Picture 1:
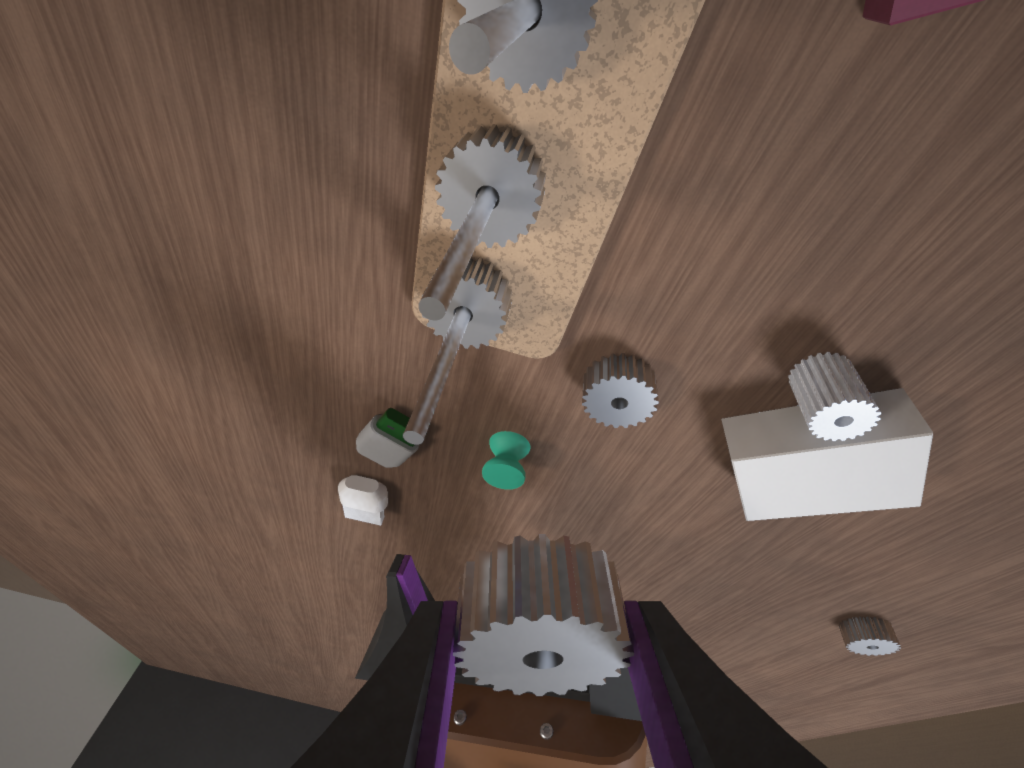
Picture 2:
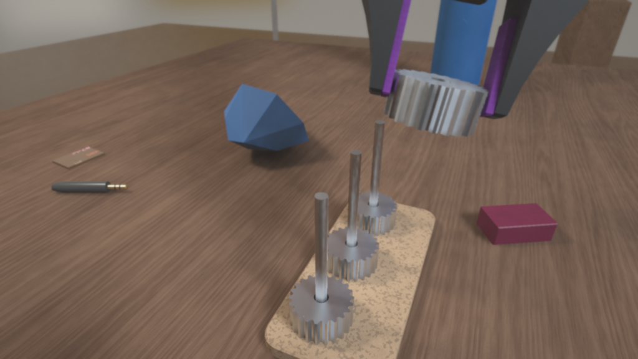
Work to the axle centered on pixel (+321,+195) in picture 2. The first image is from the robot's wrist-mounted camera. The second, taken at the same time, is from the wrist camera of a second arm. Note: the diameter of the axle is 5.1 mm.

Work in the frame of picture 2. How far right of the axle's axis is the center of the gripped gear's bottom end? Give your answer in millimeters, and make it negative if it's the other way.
34.3

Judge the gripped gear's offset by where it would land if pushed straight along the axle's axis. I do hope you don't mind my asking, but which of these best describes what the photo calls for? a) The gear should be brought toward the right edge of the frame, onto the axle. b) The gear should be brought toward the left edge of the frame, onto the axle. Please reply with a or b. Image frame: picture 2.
b

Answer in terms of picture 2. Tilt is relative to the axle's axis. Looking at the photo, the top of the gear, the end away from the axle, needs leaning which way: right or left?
left

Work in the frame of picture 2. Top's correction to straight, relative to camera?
7° toward the camera.

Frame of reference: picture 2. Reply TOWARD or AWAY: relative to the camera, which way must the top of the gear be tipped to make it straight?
TOWARD
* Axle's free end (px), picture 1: (413, 437)
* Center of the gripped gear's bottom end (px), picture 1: (538, 581)
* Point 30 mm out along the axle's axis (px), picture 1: (365, 555)
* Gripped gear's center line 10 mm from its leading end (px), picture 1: (541, 638)
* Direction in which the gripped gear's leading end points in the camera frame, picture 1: [0.00, -0.59, 0.81]
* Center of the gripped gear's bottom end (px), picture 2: (427, 121)
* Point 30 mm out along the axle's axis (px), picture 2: (321, 119)
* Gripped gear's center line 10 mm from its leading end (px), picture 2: (437, 90)
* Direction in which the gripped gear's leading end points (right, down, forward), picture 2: [-0.17, 0.90, 0.40]
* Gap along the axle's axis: 30.6 mm
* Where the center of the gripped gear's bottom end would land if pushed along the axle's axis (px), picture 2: (415, 201)
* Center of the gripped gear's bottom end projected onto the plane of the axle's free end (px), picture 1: (553, 450)
